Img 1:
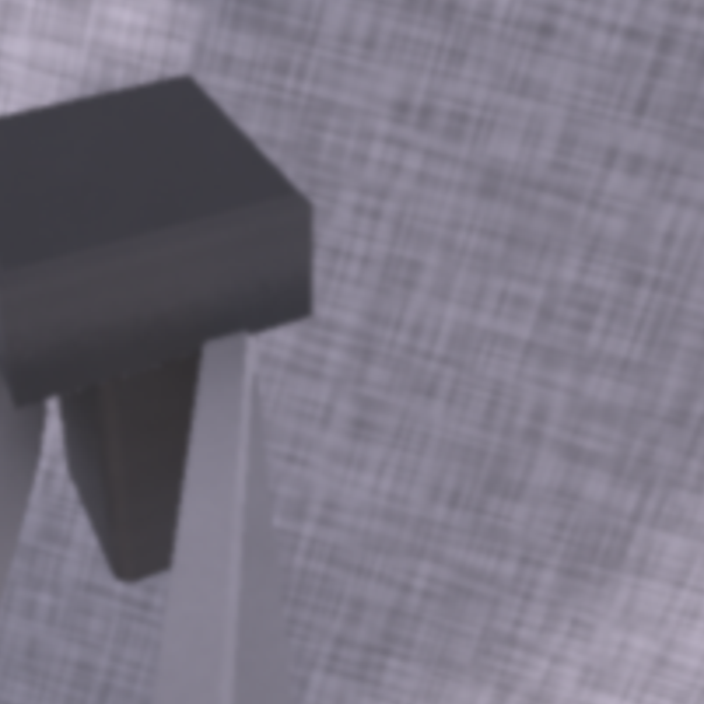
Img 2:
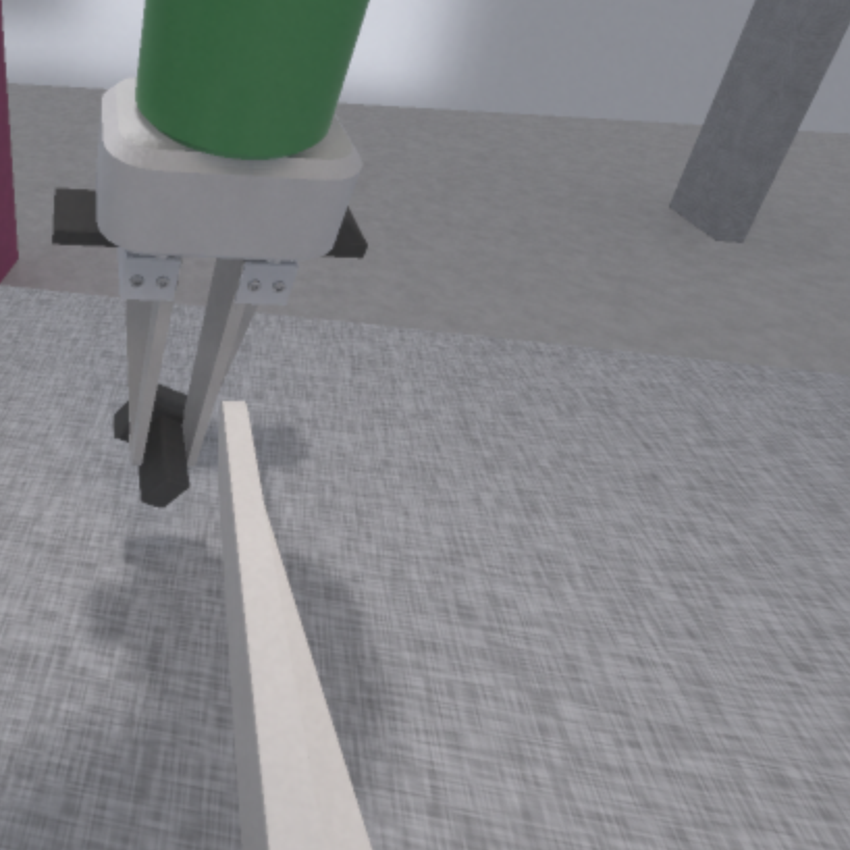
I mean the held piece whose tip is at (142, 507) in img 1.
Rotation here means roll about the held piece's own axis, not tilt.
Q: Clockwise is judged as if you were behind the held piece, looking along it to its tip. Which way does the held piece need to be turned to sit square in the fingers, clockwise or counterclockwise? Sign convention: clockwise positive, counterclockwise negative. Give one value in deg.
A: 27
